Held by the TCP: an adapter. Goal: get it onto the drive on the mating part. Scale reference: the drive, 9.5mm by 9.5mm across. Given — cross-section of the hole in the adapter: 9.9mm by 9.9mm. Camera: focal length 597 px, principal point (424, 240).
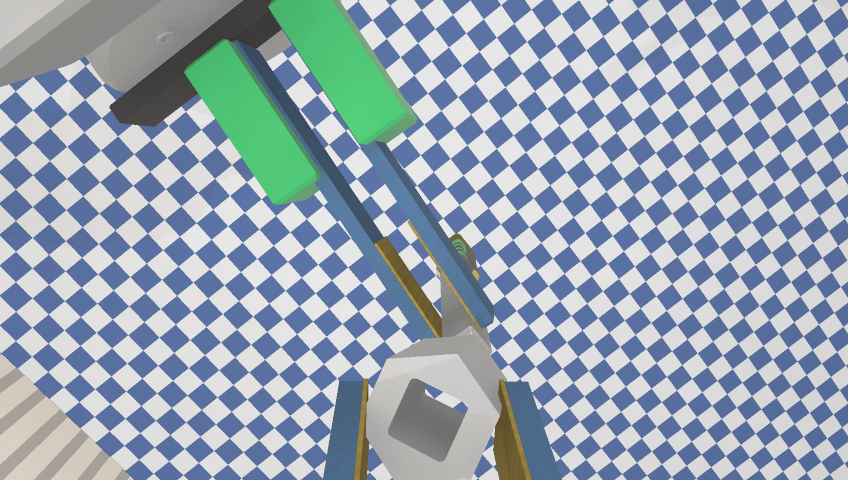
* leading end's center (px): (454, 382)
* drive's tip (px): (467, 351)
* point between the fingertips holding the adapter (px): (432, 415)
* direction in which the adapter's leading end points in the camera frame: [0.17, 0.07, 0.98]
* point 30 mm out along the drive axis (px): (475, 415)
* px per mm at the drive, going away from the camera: 3.6
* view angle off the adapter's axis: 12°
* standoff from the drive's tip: 24.9 mm
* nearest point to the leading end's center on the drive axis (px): (474, 402)
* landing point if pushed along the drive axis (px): (450, 334)
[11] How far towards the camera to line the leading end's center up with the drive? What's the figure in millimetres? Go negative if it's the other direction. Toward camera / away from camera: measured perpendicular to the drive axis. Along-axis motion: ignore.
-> -5.1
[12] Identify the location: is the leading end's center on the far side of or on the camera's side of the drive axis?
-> camera's side
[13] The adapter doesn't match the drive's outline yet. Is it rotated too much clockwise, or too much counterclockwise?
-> It's rotated too much counterclockwise.
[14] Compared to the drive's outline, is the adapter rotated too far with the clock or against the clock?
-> against
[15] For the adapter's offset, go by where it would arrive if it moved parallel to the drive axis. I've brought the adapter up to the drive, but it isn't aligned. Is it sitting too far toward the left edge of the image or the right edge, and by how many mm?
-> The left edge, 3.9 mm
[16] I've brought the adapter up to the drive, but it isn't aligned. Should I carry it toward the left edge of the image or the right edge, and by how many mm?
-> The right edge, 3.9 mm
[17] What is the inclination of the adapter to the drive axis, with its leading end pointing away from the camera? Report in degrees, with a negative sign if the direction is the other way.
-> 20
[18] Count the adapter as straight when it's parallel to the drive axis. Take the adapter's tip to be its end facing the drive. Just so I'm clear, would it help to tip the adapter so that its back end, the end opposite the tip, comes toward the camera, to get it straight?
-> No
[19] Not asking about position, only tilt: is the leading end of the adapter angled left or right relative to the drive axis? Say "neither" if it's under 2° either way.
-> right
